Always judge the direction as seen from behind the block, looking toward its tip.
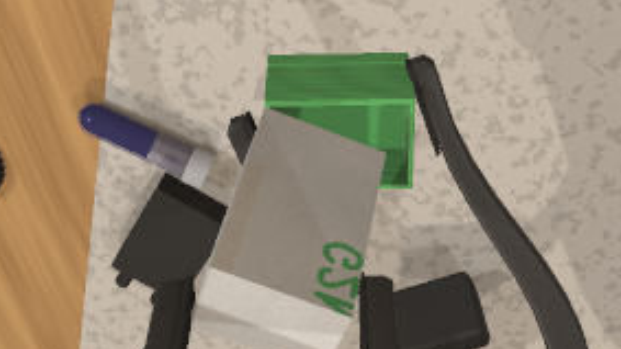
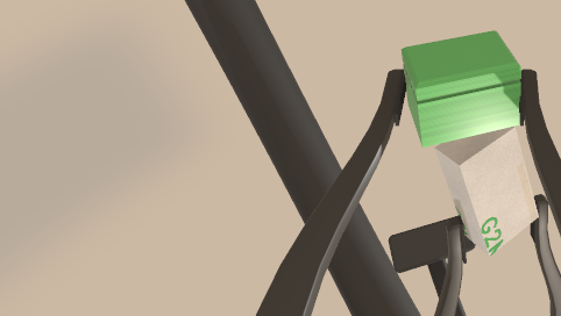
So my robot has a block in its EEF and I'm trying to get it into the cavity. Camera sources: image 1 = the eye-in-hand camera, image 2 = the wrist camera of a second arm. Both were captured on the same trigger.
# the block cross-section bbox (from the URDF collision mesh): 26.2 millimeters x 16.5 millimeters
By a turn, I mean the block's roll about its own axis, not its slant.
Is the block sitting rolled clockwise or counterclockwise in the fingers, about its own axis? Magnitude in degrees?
clockwise, 20°
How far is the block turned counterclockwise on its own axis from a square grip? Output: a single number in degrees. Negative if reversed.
-20
